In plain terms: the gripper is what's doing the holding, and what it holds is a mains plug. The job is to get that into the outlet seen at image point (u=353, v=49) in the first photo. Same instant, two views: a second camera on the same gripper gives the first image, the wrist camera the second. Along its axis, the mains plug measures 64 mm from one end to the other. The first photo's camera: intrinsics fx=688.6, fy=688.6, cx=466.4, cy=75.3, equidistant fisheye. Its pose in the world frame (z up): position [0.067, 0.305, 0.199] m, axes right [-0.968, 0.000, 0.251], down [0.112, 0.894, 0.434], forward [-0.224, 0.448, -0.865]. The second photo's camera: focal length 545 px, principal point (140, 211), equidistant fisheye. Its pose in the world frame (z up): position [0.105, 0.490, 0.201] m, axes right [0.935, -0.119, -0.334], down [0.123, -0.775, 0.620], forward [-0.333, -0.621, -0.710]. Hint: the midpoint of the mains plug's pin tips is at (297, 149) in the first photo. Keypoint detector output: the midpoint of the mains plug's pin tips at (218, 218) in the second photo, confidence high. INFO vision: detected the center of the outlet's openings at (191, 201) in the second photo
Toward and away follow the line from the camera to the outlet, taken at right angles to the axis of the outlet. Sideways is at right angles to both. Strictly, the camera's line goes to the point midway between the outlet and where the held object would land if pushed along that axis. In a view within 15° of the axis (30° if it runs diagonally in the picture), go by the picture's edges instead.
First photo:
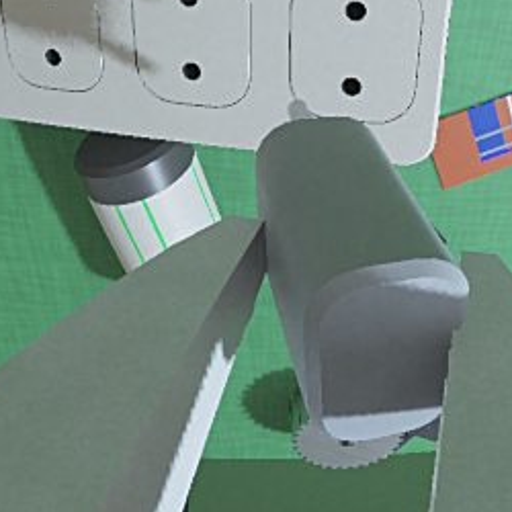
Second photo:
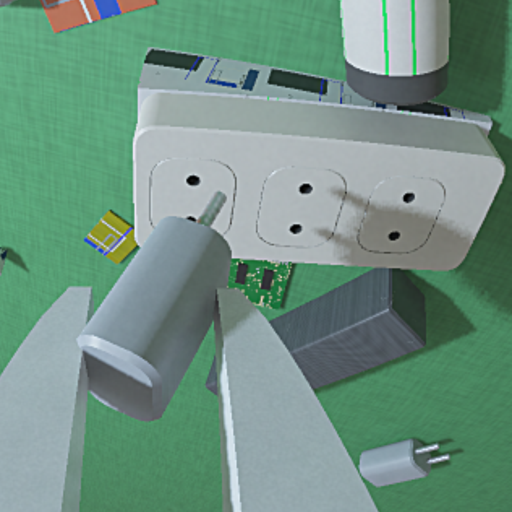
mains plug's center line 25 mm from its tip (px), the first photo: (323, 214)
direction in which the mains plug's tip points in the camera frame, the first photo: [-0.39, -0.37, 0.84]
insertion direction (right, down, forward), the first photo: [-0.03, -0.42, 0.91]
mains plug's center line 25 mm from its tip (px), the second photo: (184, 275)
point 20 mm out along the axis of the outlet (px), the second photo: (189, 240)
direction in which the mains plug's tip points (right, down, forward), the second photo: [0.47, -0.63, 0.62]
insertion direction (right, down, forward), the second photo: [0.12, -0.65, 0.75]
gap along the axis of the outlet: 23.4 mm
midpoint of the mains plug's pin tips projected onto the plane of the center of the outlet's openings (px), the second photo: (218, 173)
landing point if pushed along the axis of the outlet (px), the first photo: (315, 98)

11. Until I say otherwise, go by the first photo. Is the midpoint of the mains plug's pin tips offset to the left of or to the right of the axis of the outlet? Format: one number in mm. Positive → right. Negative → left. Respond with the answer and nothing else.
-4.8

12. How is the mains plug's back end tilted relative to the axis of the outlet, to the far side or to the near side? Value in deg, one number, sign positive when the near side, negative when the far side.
9

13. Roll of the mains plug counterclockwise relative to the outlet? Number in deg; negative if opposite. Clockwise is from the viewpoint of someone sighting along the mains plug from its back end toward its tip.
0

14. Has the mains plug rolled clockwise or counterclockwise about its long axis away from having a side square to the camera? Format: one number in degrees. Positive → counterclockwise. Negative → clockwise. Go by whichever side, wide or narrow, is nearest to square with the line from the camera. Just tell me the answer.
-18

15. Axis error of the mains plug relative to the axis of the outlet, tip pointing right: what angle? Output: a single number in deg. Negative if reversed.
-19

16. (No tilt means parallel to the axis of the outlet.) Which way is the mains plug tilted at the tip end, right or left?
Left

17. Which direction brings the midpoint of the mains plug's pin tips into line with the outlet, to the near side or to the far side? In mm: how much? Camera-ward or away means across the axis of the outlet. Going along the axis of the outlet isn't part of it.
15.3 mm to the near side

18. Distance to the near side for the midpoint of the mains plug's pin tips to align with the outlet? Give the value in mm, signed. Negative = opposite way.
15.3
